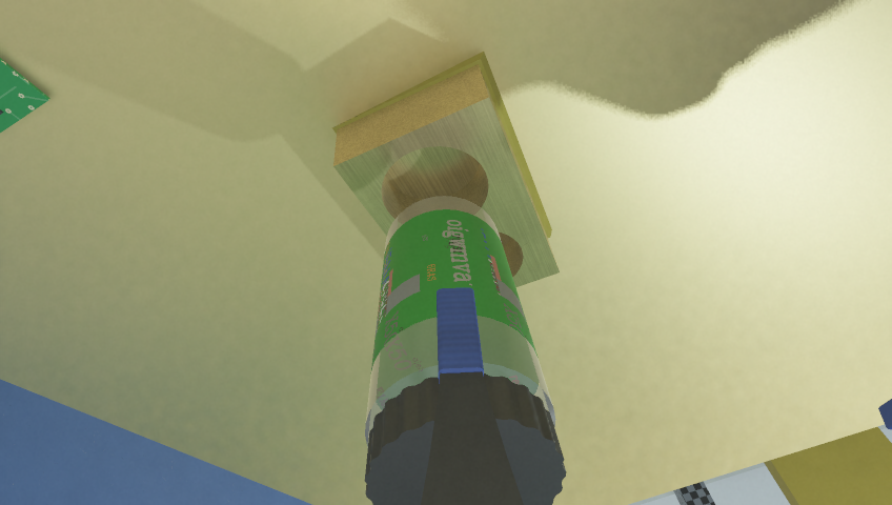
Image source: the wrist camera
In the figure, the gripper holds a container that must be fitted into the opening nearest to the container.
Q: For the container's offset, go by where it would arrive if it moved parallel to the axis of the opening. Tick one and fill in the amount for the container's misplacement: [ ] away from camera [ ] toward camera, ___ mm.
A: Away from camera, 1.1 mm

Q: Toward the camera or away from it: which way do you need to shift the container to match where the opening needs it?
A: Toward

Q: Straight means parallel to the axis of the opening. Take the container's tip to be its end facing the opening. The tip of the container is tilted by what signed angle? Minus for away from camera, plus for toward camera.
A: -16°

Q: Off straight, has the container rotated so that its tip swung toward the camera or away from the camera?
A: Away from the camera

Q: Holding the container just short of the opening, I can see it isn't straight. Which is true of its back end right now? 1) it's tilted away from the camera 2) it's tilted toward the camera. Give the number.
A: 2
